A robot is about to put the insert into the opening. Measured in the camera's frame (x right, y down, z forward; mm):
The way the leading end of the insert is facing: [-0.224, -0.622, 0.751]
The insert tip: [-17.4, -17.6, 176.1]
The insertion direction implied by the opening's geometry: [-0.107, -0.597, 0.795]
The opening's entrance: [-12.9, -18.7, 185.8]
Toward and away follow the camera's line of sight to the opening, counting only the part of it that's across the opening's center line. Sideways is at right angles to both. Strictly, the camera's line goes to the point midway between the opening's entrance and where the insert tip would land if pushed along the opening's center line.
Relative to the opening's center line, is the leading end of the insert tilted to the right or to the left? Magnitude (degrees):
Left, 7 deg

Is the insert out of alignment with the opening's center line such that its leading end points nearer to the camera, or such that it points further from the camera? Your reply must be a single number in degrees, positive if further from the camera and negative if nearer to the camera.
-3

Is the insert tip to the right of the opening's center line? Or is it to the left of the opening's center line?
Left

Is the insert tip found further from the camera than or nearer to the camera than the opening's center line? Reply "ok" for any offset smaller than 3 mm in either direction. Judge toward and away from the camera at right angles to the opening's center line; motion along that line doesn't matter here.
Nearer
